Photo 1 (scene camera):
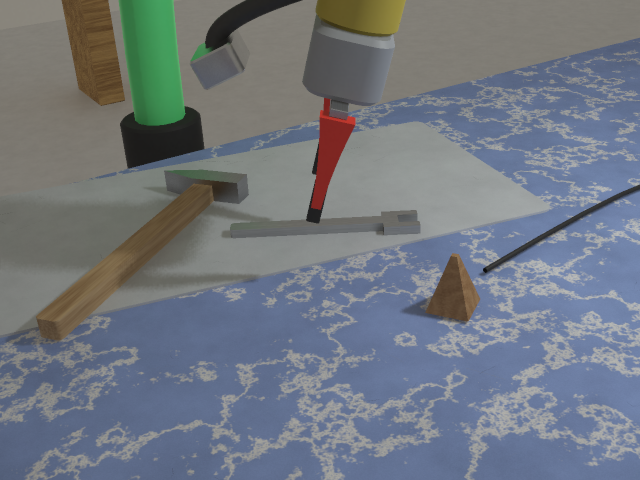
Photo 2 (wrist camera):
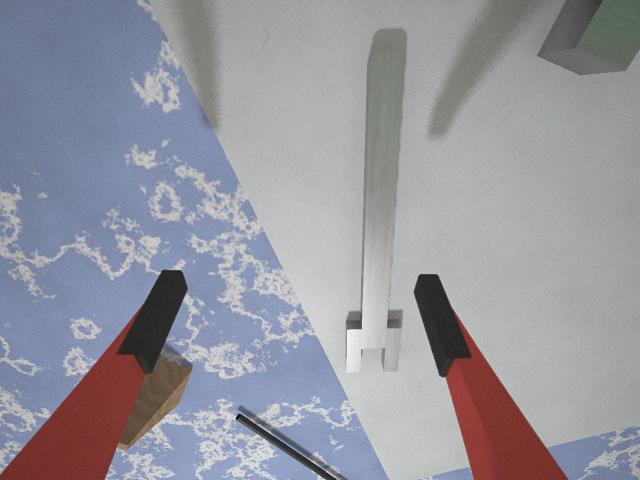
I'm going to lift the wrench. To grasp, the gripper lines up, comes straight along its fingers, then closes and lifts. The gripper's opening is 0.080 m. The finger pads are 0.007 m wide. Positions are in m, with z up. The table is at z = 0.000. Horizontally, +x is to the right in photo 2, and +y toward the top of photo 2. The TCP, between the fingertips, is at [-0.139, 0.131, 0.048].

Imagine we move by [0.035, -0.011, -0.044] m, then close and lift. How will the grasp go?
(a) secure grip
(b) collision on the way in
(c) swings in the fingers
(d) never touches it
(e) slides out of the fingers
a

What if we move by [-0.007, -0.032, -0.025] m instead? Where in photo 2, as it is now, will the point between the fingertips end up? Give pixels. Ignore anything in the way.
[290, 314]

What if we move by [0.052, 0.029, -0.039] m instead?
[426, 175]

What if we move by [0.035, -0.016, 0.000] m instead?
[396, 319]

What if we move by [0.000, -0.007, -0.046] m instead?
[305, 246]
